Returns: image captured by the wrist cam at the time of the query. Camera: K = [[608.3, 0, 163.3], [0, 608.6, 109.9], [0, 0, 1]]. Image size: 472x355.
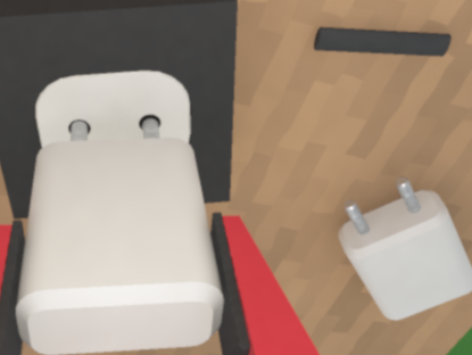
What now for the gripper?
Twist the gripped power plug 3° anticlockwise, as seen from its tail end. Then guide it straight in.
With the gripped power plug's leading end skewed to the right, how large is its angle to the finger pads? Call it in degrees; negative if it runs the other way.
0
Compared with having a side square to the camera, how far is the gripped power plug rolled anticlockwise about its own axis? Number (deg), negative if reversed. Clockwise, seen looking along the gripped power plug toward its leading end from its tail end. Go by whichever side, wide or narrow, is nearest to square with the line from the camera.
0
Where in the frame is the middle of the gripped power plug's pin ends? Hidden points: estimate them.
(114, 125)
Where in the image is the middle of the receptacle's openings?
(114, 125)
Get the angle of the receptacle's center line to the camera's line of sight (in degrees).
37°
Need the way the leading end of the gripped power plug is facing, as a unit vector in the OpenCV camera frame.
[-0.09, -0.56, 0.82]
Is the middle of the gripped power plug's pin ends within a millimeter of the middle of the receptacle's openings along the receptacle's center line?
Yes
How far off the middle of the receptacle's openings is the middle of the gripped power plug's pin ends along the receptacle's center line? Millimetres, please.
0.2 mm
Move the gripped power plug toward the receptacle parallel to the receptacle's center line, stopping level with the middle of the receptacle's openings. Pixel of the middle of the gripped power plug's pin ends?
(114, 124)
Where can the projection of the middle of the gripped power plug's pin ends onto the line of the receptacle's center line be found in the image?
(114, 126)
